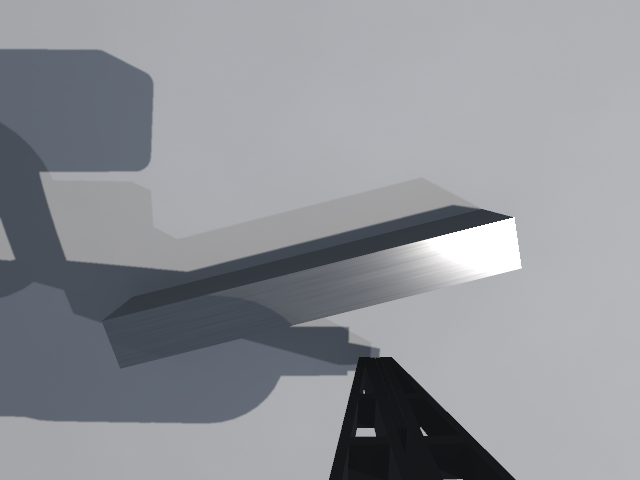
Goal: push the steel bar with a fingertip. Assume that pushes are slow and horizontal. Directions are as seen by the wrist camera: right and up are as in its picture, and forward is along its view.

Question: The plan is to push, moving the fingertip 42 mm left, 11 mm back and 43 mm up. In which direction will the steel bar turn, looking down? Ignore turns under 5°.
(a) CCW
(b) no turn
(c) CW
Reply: c
